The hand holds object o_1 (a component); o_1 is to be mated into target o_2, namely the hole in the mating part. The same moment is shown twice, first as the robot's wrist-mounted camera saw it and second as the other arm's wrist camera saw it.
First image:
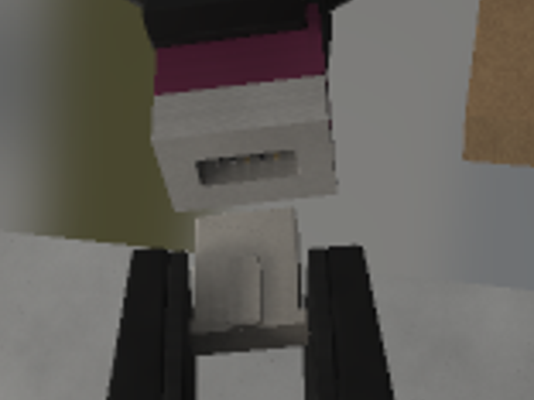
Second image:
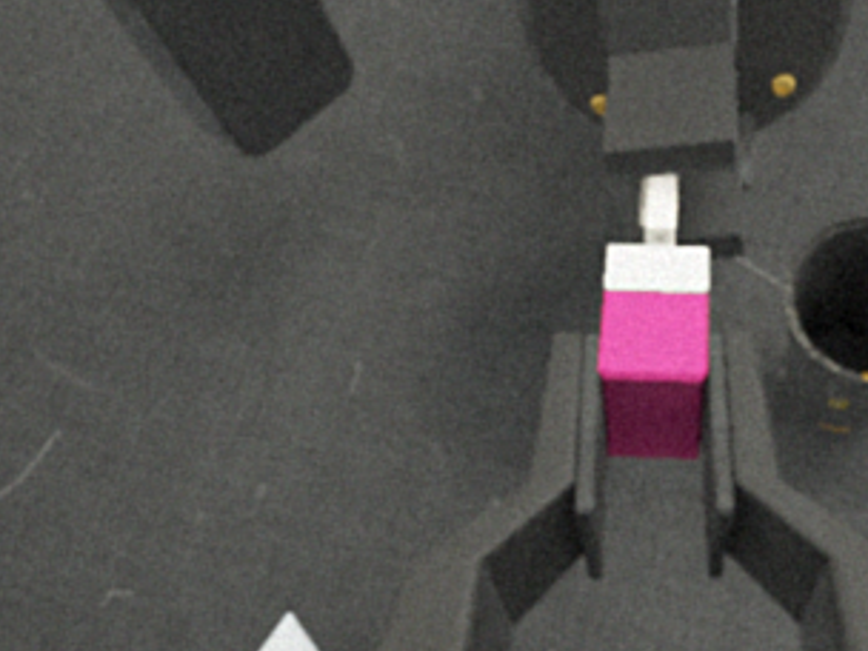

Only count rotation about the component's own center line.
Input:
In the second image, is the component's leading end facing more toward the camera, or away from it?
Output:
toward

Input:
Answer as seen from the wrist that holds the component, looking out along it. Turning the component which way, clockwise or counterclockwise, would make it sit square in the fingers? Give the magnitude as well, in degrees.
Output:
8° clockwise
